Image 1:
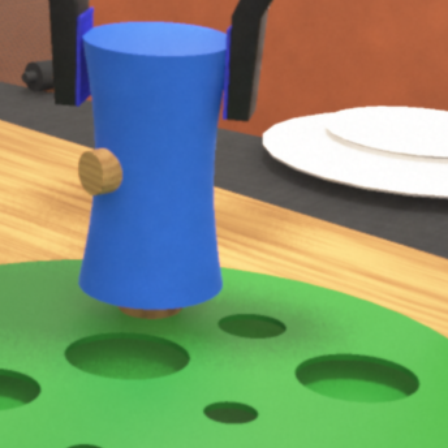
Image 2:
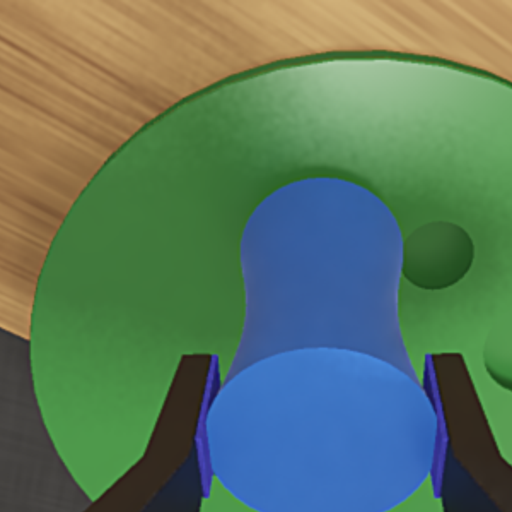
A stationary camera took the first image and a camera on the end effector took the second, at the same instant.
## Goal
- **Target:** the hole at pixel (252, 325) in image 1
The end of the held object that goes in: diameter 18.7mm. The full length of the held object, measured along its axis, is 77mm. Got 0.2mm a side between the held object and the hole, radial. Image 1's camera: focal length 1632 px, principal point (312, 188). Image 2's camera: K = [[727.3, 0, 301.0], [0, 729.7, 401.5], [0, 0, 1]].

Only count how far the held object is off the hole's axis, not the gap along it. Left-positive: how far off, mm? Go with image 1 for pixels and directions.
28.7 mm
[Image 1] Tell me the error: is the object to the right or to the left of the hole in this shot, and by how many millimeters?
To the left, 28.7 millimeters
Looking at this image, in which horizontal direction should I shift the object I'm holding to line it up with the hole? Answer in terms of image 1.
To the right.
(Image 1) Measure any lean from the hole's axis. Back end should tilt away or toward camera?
away
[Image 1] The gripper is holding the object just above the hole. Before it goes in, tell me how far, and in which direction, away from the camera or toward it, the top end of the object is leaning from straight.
2 degrees, toward the camera
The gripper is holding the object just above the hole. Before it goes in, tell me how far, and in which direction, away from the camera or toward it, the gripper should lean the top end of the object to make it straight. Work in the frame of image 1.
2 degrees, away from the camera
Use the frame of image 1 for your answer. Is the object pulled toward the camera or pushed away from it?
pushed
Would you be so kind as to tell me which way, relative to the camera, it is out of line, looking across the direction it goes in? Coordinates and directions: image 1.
Away from the camera
